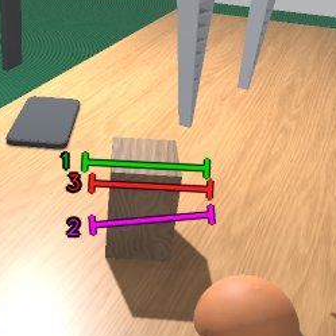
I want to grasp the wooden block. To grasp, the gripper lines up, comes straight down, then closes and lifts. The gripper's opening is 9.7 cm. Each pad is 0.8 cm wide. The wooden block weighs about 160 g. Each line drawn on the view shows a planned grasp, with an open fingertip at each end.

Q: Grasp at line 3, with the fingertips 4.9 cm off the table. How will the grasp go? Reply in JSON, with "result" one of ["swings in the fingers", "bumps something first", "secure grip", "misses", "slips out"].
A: {"result": "secure grip"}
